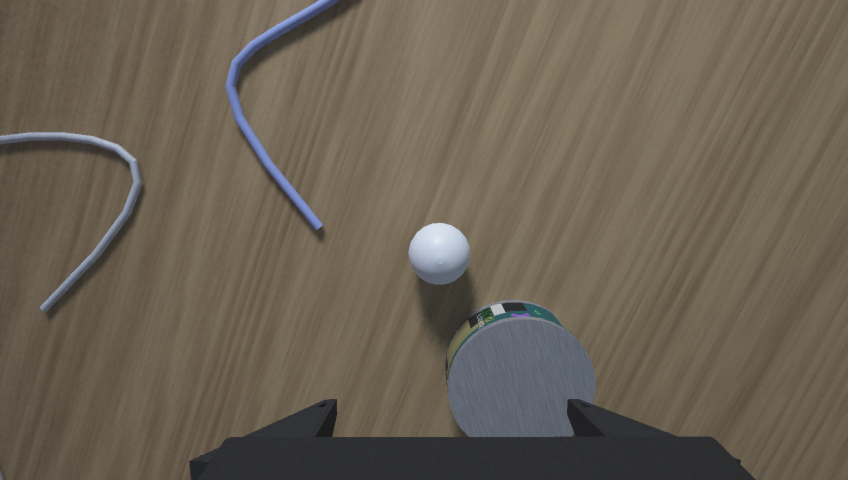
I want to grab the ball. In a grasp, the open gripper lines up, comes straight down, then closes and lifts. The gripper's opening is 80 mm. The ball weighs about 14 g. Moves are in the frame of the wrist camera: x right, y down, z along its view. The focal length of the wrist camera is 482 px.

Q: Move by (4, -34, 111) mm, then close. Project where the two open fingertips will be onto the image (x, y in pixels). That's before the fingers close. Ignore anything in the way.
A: (379, 280) and (517, 280)

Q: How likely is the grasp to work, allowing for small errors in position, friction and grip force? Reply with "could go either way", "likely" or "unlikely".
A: unlikely

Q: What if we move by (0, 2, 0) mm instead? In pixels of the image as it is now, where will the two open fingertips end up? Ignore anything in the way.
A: (337, 411) and (567, 411)

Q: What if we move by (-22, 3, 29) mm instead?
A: (295, 388) and (492, 388)

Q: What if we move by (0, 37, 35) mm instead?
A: (352, 467) and (542, 467)

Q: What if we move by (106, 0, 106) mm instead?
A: (558, 341) and (698, 341)
